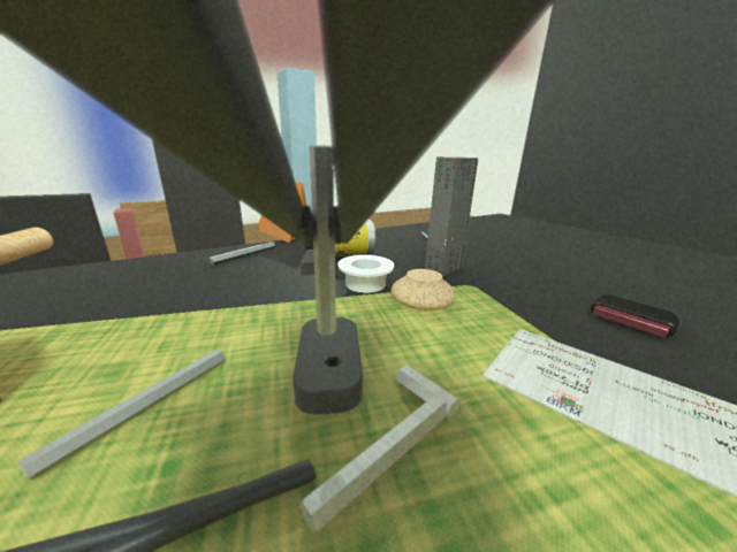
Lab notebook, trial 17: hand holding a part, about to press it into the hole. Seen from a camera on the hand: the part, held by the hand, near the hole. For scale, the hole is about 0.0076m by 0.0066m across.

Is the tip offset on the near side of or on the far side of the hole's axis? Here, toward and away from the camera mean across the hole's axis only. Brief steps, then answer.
Tip at (326, 331), hole at (333, 361)
Gap along the axis ≈ 18.3 mm
Pushed straight in, it lands at (327, 370)
Its miss has a component of 8.1 px to the near side
Scale that way ≈ 1.56 px/mm
Offset = 8.1 / 1.56 = 5.2 mm
So: near side

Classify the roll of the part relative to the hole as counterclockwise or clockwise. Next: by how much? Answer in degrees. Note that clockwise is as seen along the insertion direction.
3° clockwise

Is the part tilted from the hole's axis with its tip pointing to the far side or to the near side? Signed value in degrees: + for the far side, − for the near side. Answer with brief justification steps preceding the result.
If it were straight, the part would be seen about 58° from end-on
It's seen about 58° from end-on
Its rear end leans 58 - 58 = 0°
So: 0

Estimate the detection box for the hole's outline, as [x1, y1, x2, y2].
[324, 356, 341, 366]

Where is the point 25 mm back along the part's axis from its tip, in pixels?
(324, 270)

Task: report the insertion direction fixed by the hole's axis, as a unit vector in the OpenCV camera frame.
[-0.03, 0.93, 0.37]
